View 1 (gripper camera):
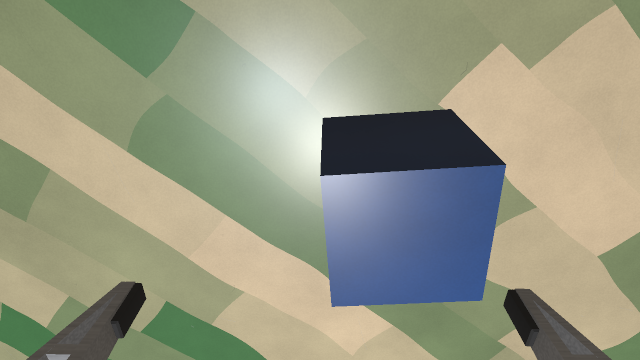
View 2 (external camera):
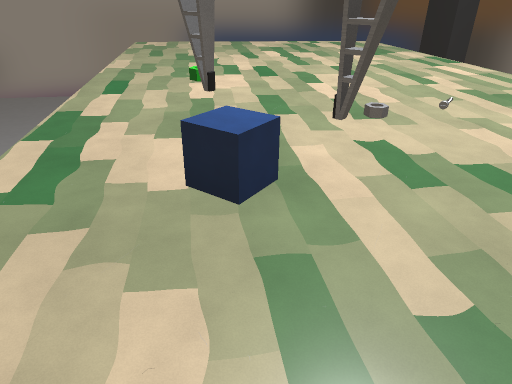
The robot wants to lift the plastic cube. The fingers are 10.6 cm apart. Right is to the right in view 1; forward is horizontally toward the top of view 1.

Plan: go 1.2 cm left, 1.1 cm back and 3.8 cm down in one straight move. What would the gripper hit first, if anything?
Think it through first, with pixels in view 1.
Path of the gripper's tip: [323, 293] to [295, 242]
Height above the table: 6.7 cm to 2.9 cm
After 1.6 cm, a finger hits the plastic cube at [471, 265].
Answer: The plastic cube
